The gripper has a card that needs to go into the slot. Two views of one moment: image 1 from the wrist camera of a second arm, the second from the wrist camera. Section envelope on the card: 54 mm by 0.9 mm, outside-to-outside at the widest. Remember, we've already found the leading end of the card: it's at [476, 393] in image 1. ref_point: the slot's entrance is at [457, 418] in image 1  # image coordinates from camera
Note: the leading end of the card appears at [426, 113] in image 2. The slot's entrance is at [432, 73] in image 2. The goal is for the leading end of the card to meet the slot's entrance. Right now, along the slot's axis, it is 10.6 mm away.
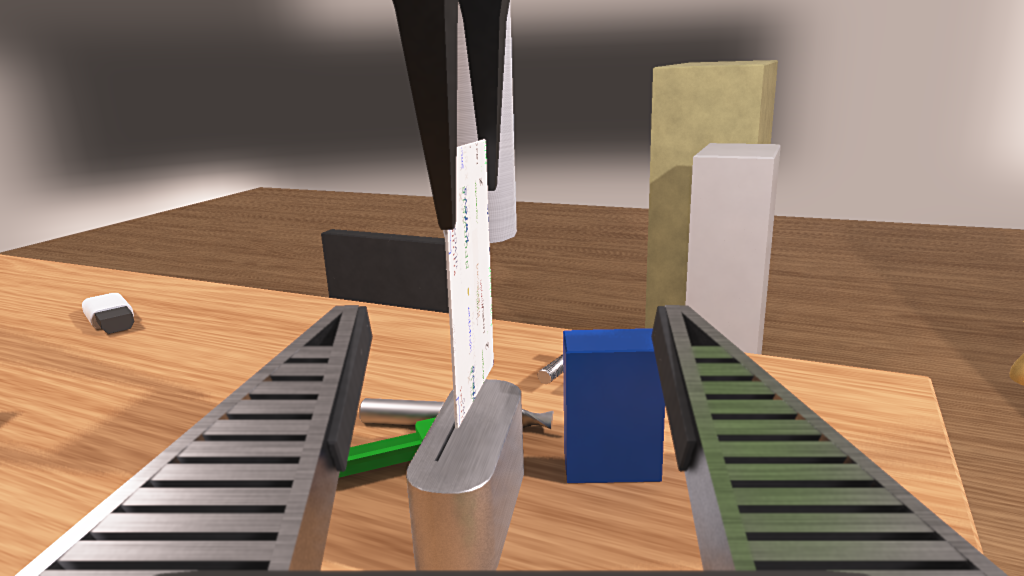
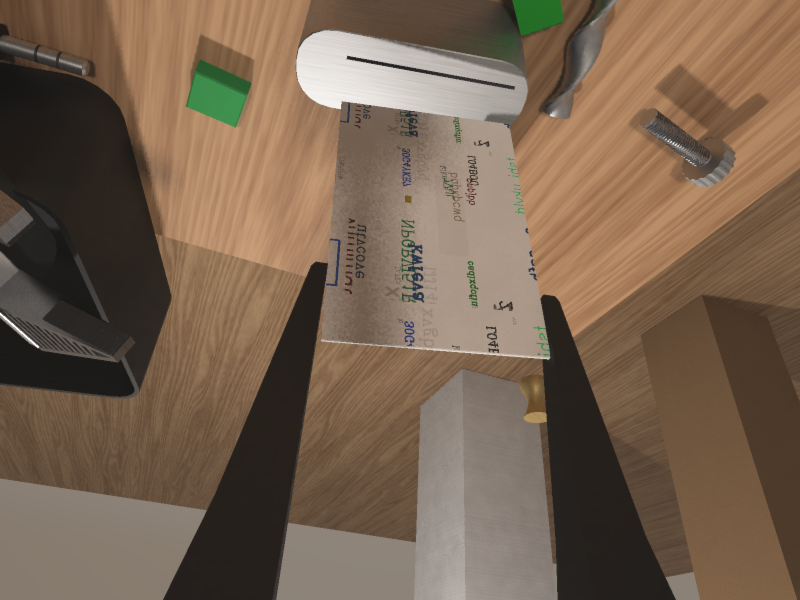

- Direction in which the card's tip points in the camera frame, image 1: [0.03, 0.96, 0.27]
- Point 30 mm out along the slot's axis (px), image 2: [430, 134]
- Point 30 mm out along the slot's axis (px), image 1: [452, 342]
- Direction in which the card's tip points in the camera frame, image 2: [-0.01, -0.82, 0.57]
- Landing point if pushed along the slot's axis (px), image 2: [427, 93]
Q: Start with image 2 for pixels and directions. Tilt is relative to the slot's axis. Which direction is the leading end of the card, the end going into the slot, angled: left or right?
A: left
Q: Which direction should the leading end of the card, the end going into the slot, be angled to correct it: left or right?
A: right
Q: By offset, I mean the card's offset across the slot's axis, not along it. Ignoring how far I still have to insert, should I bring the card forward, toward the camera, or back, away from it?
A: I should bring it forward.
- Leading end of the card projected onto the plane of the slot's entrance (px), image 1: [478, 419]
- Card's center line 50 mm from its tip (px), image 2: [432, 232]
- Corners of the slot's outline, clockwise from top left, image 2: [350, 56], [512, 85], [511, 89], [350, 59]
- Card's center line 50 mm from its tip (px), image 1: [470, 255]
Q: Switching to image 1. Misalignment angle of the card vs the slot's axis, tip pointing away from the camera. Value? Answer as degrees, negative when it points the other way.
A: -3.2
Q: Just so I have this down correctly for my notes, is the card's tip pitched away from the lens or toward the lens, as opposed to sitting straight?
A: Toward
